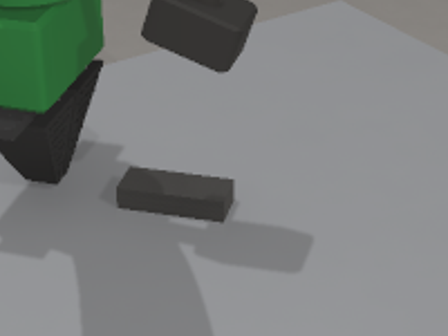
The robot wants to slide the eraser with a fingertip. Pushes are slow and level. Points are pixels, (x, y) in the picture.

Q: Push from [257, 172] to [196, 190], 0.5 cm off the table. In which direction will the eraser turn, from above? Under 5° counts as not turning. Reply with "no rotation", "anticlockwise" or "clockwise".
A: clockwise
